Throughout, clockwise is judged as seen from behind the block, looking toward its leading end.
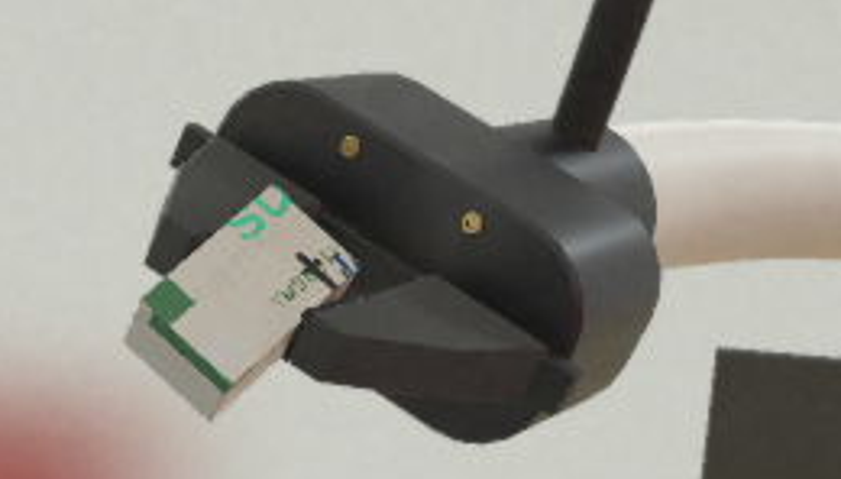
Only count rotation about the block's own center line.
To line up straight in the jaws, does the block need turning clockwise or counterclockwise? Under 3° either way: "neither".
Clockwise
